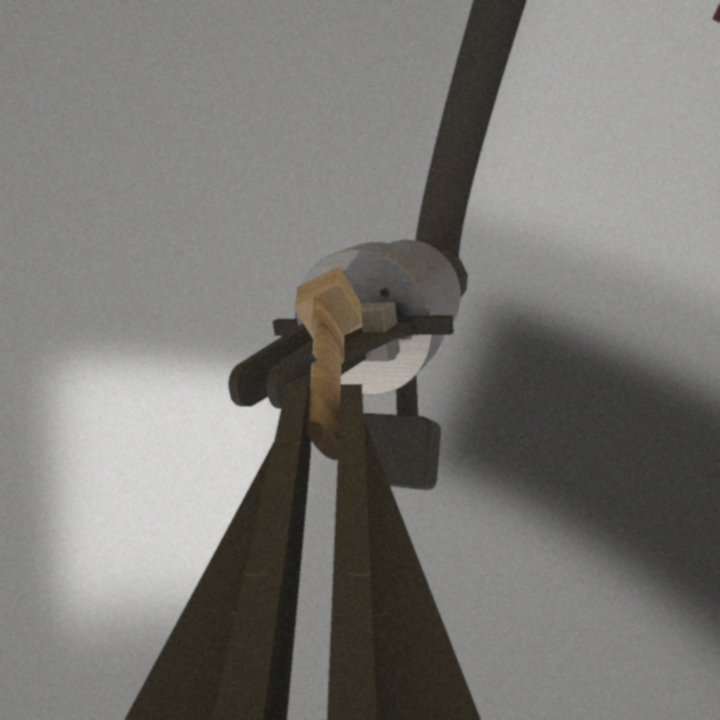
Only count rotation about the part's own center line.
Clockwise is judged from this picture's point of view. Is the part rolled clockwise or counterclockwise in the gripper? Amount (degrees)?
Counterclockwise, 28°
